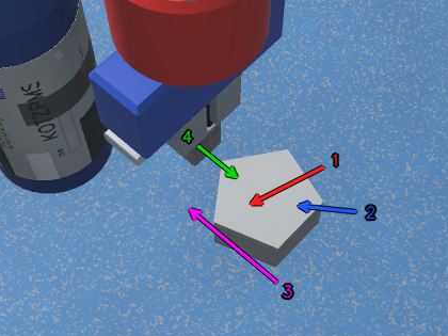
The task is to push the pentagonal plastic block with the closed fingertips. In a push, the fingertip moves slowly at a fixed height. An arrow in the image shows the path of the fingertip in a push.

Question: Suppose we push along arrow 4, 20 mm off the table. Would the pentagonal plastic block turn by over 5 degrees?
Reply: No
